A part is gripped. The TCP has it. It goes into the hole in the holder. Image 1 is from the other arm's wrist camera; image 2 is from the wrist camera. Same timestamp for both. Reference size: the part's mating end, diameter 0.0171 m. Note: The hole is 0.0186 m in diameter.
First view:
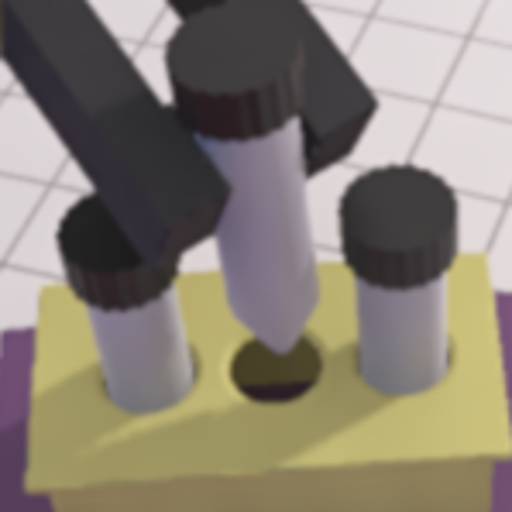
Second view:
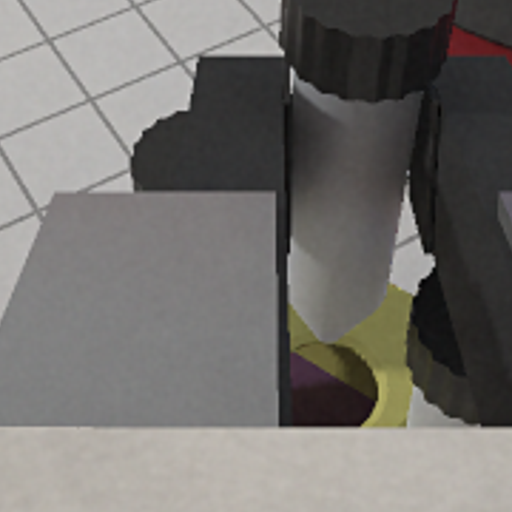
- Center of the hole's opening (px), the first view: (275, 363)
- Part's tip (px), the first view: (282, 344)
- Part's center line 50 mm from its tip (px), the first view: (252, 166)
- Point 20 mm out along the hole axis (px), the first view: (266, 299)
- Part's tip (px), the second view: (327, 332)
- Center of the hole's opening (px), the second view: (325, 384)
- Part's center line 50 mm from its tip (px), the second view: (352, 132)
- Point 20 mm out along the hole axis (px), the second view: (329, 320)
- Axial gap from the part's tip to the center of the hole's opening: 10 mm
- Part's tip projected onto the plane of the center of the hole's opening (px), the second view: (325, 364)
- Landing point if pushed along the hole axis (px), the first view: (286, 376)
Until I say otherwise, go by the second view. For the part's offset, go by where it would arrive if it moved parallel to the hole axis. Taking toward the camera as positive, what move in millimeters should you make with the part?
4 mm
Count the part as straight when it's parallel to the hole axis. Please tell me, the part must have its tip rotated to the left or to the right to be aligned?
To the right.
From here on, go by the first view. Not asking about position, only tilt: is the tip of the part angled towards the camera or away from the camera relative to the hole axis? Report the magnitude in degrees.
Away, 1 degree
